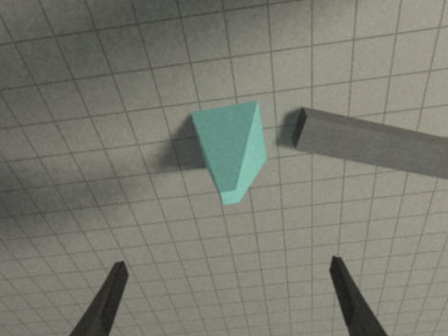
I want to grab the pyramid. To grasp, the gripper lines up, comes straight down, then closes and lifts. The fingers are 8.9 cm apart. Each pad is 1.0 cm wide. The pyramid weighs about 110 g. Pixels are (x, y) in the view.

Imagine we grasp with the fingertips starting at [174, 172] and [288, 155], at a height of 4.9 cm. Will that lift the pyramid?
Yes
